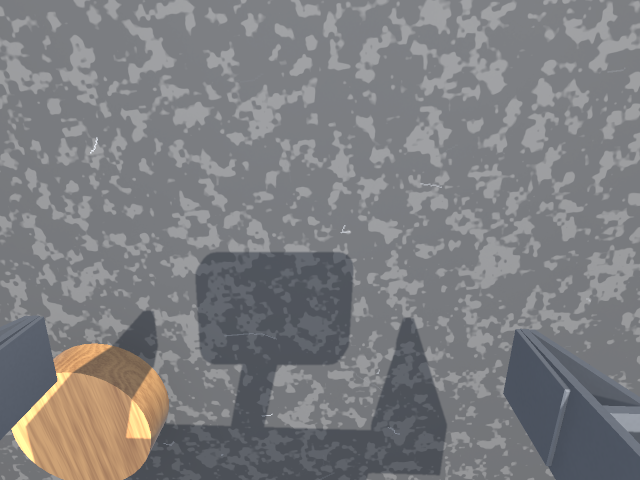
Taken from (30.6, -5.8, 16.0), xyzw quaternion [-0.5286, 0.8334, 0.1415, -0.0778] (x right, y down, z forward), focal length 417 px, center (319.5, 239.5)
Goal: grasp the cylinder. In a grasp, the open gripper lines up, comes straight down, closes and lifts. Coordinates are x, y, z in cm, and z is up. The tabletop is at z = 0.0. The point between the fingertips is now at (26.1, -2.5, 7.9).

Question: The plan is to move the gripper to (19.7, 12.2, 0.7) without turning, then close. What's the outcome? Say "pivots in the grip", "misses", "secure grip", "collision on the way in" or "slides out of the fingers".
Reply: misses

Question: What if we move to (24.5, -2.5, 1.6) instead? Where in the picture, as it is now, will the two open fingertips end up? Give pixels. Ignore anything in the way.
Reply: (180, 287) and (452, 294)

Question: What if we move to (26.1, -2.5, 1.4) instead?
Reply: (160, 251) and (437, 257)

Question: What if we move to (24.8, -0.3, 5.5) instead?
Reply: (69, 362) and (418, 372)

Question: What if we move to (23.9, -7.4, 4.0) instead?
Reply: (298, 275) and (634, 284)
